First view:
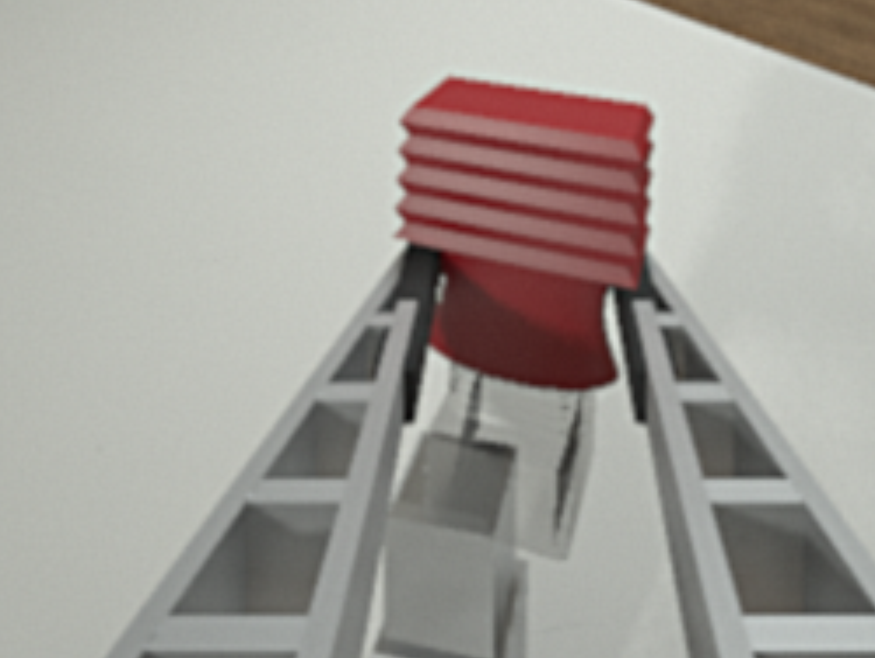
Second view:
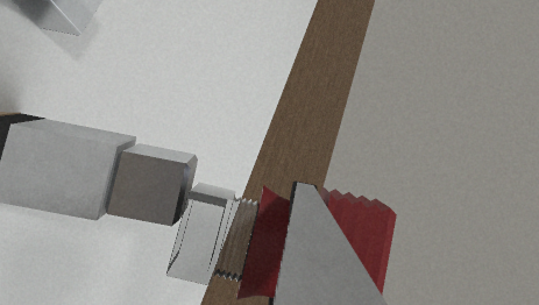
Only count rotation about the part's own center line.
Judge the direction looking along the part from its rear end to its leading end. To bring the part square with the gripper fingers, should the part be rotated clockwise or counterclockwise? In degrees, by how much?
Counterclockwise, 16°
